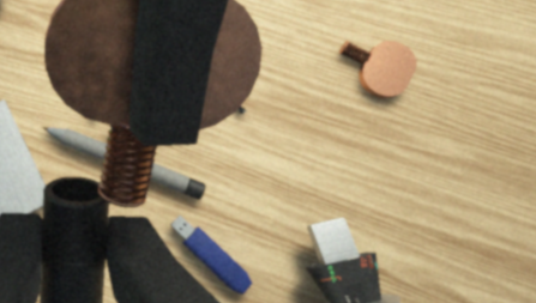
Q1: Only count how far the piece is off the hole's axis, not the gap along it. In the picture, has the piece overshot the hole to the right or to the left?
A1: It has overshot to the right.

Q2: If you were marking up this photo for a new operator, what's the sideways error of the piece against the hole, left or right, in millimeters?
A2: Right, 9.1 mm

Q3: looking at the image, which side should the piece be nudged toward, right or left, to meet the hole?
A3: left

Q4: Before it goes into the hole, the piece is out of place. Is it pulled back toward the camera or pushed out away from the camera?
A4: Pulled back

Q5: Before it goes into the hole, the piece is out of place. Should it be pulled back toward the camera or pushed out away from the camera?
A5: Pushed out

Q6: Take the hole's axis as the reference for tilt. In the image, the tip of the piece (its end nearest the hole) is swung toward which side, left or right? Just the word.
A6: left

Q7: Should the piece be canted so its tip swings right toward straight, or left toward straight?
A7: Right

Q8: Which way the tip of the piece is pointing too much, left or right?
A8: It points too much to the left.
